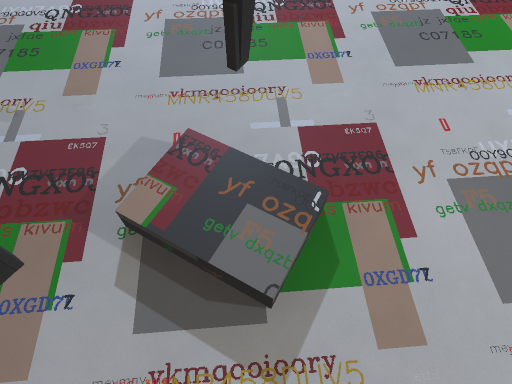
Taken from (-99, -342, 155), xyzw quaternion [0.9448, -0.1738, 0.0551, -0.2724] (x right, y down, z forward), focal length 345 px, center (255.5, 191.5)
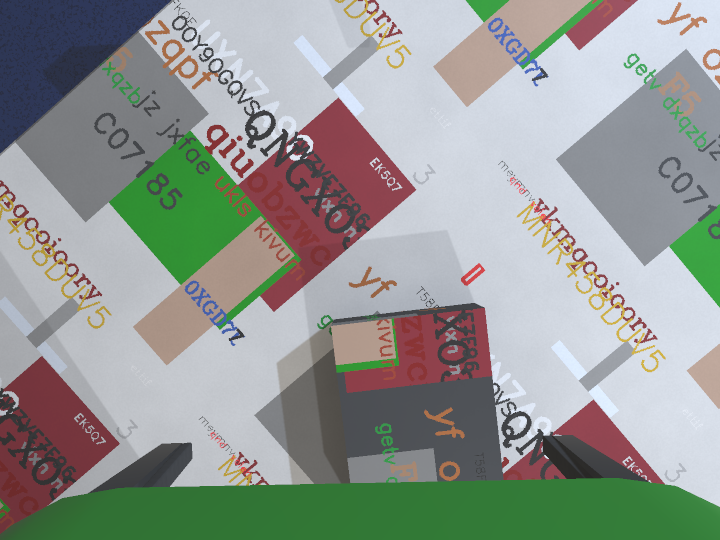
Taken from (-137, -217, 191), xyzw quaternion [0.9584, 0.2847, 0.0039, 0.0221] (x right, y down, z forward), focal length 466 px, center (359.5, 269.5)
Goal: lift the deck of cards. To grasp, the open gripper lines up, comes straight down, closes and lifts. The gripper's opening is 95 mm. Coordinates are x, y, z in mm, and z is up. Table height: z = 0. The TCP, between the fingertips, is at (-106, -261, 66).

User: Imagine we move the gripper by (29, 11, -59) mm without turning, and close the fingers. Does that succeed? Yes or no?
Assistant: Yes
